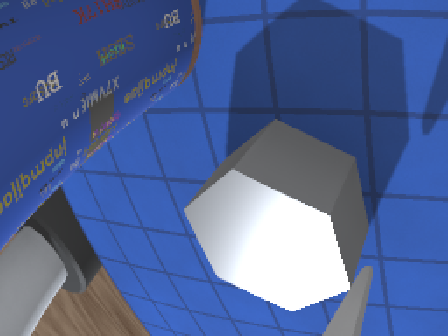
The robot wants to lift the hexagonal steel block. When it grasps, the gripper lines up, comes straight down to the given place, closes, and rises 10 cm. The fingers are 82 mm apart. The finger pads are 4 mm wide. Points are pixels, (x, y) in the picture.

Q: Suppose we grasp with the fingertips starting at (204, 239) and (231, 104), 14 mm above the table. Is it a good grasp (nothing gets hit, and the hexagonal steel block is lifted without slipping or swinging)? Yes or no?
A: No
